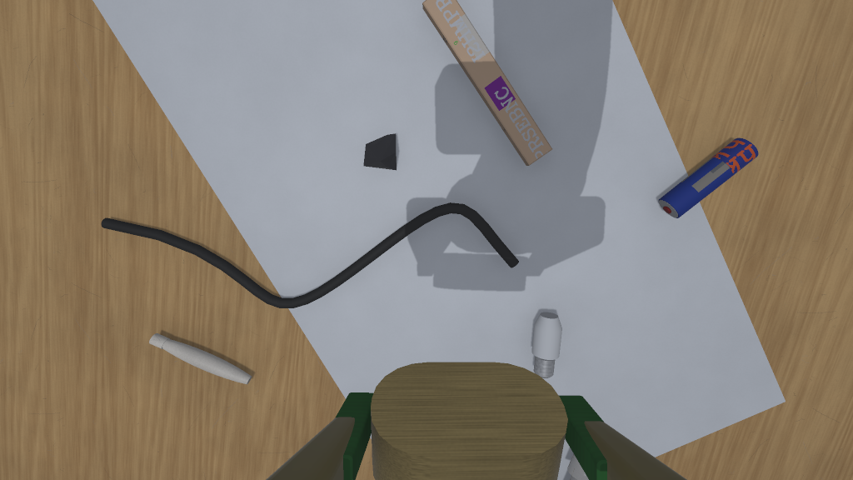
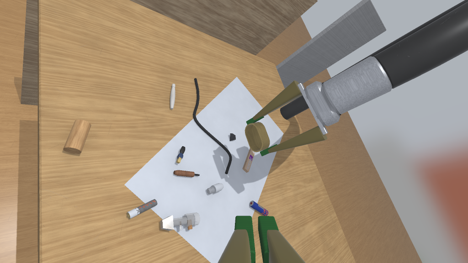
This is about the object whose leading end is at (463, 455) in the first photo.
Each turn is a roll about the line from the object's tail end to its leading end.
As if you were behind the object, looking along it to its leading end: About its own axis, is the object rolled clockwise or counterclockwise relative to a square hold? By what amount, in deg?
Counterclockwise, 4°
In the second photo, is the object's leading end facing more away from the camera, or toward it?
Toward
